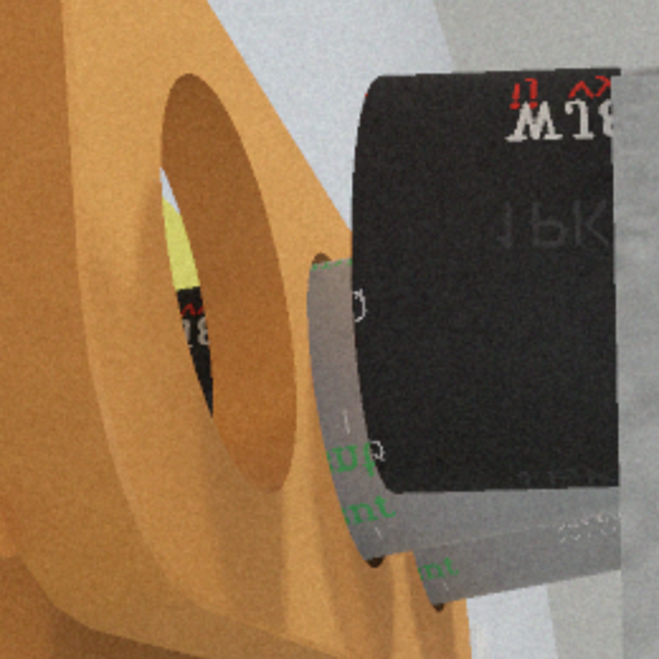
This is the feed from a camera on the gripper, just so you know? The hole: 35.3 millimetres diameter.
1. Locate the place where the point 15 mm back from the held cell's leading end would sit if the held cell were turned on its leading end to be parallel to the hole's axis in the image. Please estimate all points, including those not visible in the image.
(572, 250)
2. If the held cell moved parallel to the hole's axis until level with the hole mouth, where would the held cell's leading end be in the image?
(226, 315)
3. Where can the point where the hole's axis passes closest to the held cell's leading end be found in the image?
(391, 255)
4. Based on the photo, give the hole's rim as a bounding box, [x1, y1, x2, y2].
[161, 74, 296, 493]
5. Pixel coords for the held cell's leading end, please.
(387, 285)
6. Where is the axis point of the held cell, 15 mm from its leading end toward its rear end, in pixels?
(575, 278)
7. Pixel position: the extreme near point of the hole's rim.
(175, 293)
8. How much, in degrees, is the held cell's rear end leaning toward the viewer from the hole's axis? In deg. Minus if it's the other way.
1
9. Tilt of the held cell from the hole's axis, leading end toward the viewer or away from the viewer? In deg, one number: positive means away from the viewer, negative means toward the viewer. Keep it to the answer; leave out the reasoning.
1
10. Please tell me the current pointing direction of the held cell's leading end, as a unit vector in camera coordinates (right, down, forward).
[-1.00, 0.03, 0.02]
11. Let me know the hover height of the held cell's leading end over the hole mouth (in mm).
13.1 mm
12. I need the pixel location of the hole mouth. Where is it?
(236, 284)
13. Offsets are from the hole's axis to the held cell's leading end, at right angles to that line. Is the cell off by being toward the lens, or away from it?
Toward the lens, 5.1 mm.
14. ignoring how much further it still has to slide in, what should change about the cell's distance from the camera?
make it farther
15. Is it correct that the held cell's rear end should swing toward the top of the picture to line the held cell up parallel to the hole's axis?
yes
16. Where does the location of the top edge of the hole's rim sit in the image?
(194, 74)
